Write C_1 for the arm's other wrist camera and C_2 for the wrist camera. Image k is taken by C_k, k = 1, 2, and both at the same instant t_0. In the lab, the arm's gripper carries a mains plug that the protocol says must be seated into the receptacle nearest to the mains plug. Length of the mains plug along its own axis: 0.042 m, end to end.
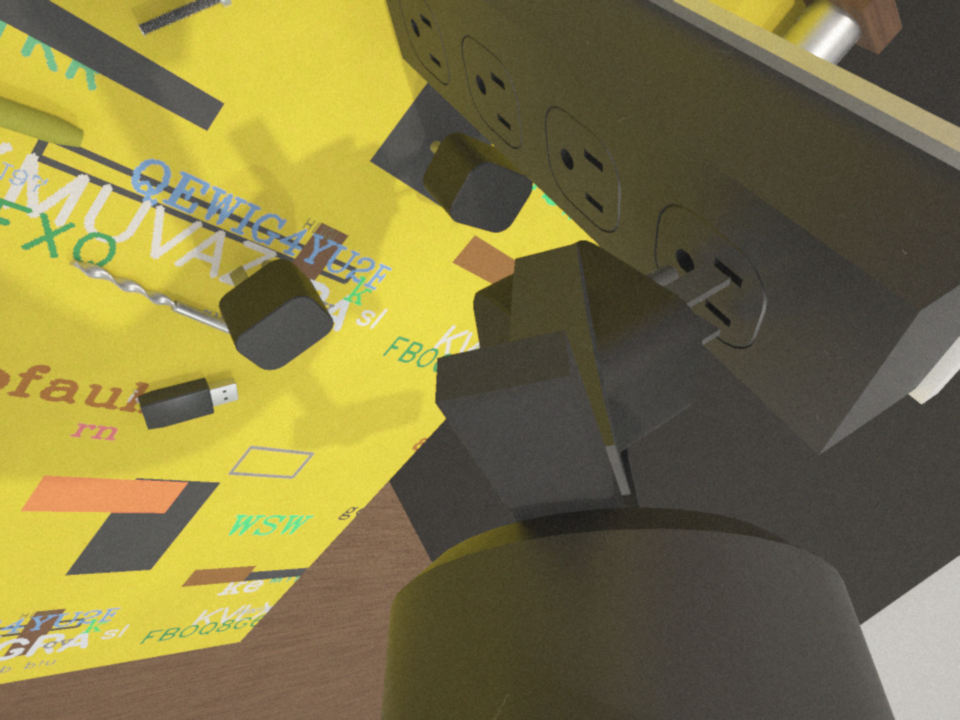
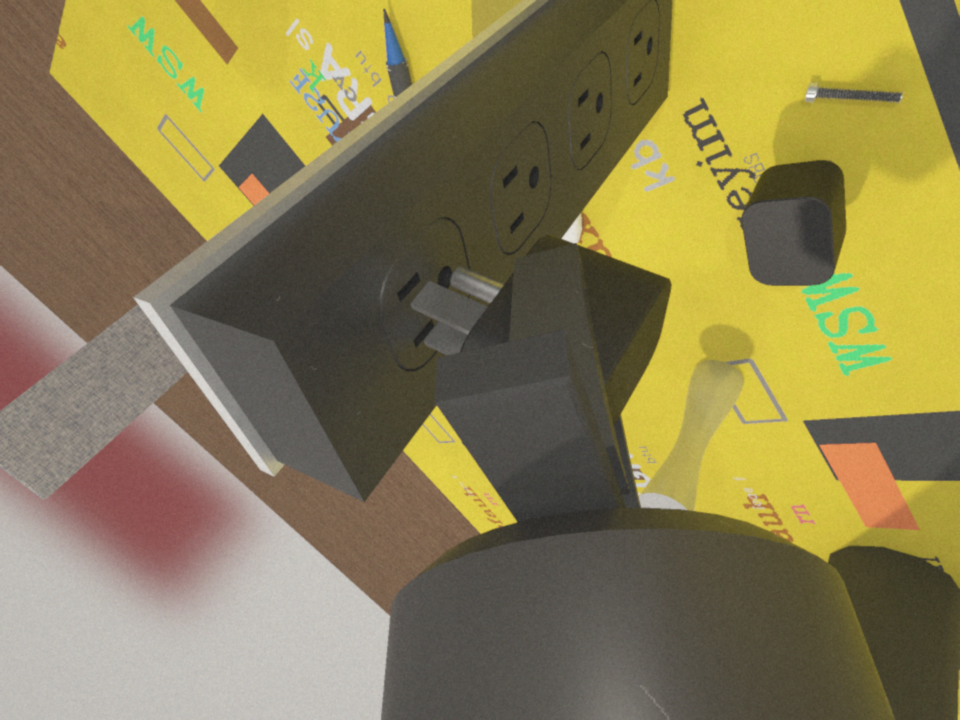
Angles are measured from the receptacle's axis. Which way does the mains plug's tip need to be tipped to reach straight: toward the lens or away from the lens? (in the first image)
Toward the lens, by 9.6°.

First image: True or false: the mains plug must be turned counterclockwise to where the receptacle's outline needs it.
False

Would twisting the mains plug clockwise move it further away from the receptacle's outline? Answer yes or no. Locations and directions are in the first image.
No

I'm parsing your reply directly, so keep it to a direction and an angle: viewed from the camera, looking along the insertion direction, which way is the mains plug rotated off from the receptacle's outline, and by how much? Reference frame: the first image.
counterclockwise 9.3°

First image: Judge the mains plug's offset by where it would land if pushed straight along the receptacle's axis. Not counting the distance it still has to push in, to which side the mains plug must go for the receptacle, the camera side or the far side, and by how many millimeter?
To the camera side, 0.6 mm.

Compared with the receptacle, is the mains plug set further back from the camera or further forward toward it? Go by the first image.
Further back
